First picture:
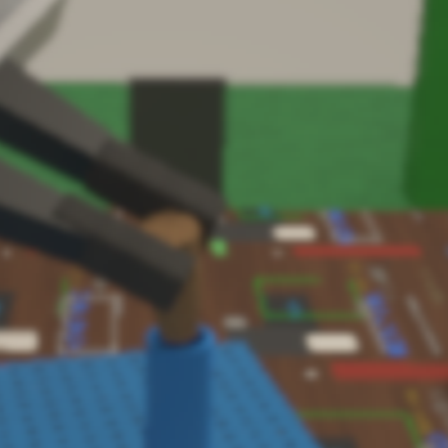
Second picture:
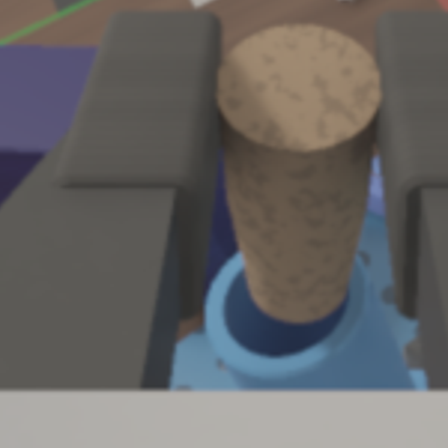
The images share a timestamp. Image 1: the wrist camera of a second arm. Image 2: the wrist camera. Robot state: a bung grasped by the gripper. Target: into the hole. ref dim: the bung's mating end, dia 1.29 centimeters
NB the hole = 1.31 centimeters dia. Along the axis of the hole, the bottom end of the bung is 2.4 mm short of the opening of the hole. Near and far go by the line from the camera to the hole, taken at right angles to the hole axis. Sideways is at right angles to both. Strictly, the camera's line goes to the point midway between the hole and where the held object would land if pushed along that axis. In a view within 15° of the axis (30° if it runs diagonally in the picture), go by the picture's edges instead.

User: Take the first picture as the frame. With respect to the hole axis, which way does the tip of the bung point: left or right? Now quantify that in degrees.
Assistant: Right, 6°
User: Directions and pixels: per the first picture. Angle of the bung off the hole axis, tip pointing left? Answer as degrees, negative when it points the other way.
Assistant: -6
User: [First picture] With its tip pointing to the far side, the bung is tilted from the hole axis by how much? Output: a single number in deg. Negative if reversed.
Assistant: 14
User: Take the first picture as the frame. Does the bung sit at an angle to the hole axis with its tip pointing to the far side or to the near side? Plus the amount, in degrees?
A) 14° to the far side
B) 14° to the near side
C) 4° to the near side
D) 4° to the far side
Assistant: A
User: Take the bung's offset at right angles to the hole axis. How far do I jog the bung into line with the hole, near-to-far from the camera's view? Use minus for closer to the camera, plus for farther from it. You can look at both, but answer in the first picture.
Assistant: +2 mm
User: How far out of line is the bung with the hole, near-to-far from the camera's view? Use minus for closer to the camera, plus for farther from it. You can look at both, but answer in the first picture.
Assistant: -2 mm
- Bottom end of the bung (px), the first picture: (179, 330)
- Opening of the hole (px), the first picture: (180, 336)
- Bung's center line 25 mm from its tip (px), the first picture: (169, 244)
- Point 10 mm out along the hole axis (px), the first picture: (180, 298)
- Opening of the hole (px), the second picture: (285, 299)
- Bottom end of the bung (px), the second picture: (298, 279)
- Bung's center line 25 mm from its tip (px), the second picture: (298, 116)
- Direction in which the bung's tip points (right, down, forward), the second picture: [0.00, 0.67, 0.75]
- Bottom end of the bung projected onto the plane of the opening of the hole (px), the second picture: (304, 292)
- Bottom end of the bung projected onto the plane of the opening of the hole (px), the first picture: (179, 339)
